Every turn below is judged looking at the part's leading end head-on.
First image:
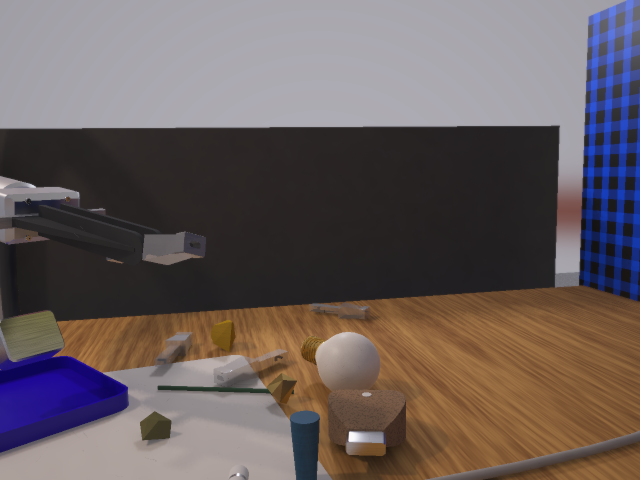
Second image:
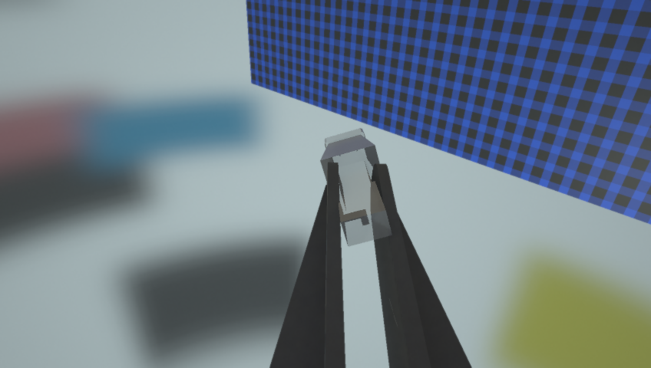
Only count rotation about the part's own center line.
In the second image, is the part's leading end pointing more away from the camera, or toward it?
Away
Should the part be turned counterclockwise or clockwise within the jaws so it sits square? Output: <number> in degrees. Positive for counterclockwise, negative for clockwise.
+18
